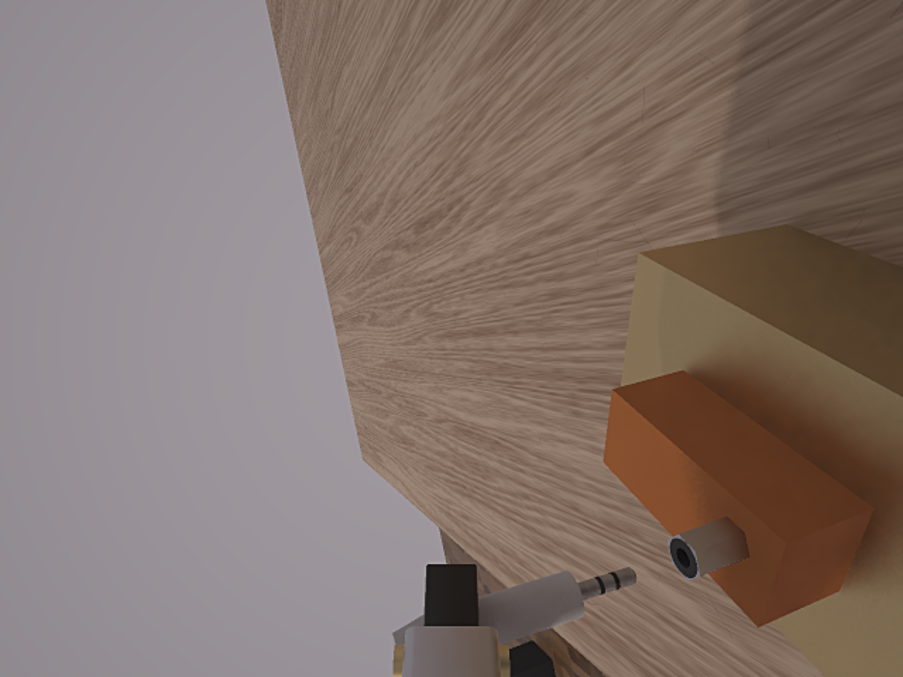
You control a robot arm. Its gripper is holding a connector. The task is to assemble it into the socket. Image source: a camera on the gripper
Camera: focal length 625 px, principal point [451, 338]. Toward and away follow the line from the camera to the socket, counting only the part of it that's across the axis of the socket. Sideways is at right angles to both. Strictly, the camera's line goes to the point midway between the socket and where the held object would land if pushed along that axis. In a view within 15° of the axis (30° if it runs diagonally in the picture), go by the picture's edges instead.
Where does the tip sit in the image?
[633, 574]

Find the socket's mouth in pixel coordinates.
[683, 557]

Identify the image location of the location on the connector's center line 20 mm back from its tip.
[546, 602]

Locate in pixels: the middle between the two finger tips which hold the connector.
[451, 605]

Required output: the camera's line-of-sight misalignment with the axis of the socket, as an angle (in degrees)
58

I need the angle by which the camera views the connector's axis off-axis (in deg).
65

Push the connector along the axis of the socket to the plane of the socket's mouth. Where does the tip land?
[680, 556]

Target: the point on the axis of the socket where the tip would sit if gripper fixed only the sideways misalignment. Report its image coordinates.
[636, 576]

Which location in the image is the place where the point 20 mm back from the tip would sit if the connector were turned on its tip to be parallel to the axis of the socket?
[549, 607]

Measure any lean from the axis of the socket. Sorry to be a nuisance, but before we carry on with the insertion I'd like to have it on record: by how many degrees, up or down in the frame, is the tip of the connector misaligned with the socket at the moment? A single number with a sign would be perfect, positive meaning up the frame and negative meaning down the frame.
-3°

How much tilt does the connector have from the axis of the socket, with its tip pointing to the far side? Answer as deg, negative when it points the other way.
-2

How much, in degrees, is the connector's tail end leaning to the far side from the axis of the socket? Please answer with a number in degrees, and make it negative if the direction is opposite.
2

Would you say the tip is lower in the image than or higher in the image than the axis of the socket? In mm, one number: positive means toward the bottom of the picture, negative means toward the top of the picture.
-0.4

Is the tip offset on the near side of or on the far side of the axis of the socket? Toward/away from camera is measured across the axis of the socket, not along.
far side

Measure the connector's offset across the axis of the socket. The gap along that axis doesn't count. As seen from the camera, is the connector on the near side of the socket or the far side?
far
